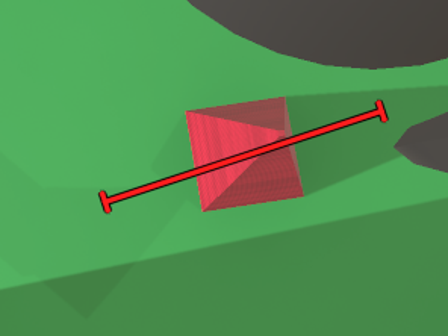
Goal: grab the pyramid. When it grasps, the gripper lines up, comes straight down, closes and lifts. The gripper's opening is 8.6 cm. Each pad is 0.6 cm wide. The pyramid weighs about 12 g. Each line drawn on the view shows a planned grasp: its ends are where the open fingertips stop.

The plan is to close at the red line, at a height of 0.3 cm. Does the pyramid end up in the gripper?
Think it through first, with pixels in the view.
Open fingertips: [105, 202] and [381, 111]
Way in: clear.
The fingers overlap it by 3.9 cm from their tips.
Width at the pads: 2.8 cm
Once gripped, the pads press on it about 20° from head-on.
Weight: about 12 g
Center of mass: [252, 148], 0.1 cm horizontally from the middle of where it's gripped
The pads can hold that.
Answer: Yes.
